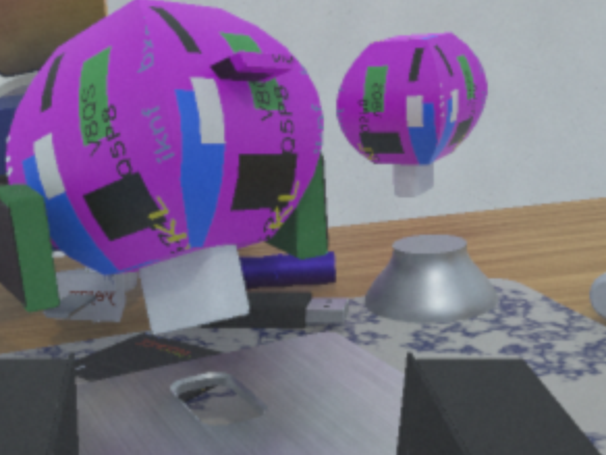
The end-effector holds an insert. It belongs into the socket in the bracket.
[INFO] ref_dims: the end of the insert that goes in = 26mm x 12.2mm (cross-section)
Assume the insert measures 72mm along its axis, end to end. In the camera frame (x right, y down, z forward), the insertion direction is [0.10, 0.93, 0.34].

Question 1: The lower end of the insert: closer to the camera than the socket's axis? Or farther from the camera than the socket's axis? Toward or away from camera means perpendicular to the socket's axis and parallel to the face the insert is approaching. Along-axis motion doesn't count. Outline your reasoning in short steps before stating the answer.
Leading end at (200,324), socket at (217,397)
Gap along the axis ≈ 13.5 mm
Pushed straight in, it lands at (205,376)
Its miss has a component of 21.9 px farther from the camera
Scale that way ≈ 1.64 px/mm
Offset = 21.9 / 1.64 = 13.4 mm
Answer: Farther
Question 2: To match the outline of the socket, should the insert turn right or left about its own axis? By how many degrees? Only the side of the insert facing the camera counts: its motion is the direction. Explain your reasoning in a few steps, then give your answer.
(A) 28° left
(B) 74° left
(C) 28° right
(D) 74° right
Across its leading end, its midline runs from (182,327) to (216,321)
Matched to the socket, that would run from (177,328) to (222,319)
So it's rolled about 28° right
Answer: A
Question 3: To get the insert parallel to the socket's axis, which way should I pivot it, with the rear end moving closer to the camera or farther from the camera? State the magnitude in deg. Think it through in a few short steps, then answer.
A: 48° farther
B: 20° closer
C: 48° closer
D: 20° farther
If it were straight, the insert would be seen about 71° from end-on
It's seen about 91° from end-on
Its rear end leans 91 - 71 = 20° farther from the camera, so its leading end points closer to the camera
Answer: B
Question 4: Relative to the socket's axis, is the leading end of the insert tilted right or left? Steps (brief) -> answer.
Leading end at (200,324)
50 mm back along its center line: (157,119)
If it were straight, that would be at (179,111)
The difference has a component of 24.1 px left
At about 4.34 px/mm, that's 24.1 / 4.34 = 5.6 mm
Its rear end leans asin(5.6 / 50) = 6° that way, so its leading end points right
Answer: Right
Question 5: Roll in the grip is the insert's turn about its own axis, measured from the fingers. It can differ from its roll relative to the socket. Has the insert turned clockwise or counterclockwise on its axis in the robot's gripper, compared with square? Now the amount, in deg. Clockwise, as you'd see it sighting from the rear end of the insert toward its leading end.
28° counterclockwise
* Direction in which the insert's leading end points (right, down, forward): [0.20, 0.98, -0.01]
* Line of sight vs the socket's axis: 66°
